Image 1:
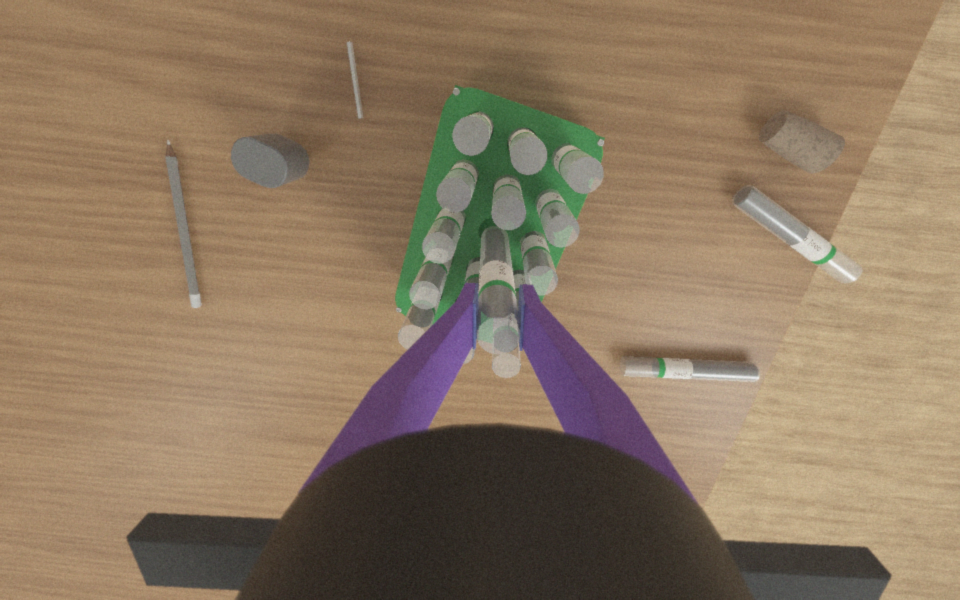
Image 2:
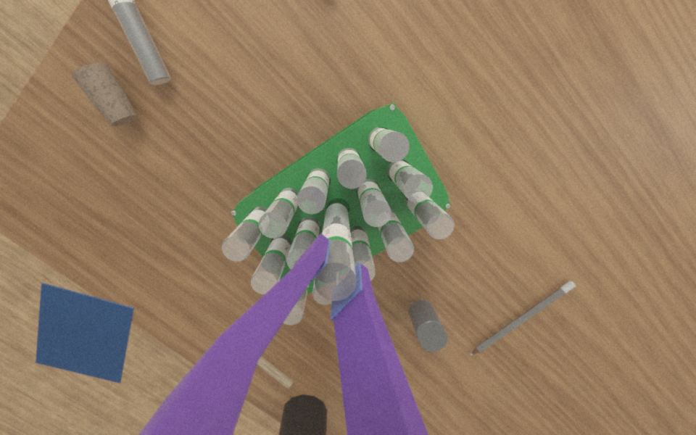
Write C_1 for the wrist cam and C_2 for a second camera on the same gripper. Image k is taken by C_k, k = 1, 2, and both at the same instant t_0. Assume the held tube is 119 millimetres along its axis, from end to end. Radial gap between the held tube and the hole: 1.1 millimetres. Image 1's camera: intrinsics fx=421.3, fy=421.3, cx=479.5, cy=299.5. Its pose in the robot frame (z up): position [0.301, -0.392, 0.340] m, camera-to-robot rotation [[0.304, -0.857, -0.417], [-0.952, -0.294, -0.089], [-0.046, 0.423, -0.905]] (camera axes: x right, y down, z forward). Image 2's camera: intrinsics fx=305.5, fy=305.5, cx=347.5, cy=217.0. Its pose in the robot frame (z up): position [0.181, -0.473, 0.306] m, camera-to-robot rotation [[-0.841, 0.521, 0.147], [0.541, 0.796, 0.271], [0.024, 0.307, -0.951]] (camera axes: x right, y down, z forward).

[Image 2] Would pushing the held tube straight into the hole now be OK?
Not yet. Swing the held tube's back end 3° away from the viewer, pivoting on its leading end. Move the held tube 0.12 cm to the right and 0.09 cm away from the viewer. Then push it straight in.
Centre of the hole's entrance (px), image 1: (492, 231)
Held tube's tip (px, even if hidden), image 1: (494, 238)
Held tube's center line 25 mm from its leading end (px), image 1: (495, 252)
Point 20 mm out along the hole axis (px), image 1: (492, 240)
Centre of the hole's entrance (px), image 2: (338, 209)
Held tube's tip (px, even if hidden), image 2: (336, 213)
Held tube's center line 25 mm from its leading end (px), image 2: (336, 222)
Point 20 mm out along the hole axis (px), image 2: (338, 216)
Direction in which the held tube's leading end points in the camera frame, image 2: [-0.03, -0.26, 0.97]
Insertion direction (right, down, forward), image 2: [-0.02, -0.31, 0.95]
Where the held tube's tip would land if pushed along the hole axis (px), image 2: (336, 208)
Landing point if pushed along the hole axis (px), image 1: (495, 231)
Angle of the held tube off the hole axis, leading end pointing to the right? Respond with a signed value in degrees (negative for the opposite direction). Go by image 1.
-2
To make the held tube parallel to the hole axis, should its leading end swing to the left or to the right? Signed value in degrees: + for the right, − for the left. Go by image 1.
+2
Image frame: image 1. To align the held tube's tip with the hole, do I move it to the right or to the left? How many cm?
0.15 cm left
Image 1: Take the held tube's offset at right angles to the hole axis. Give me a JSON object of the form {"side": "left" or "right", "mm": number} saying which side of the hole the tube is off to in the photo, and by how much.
{"side": "right", "mm": 1.5}
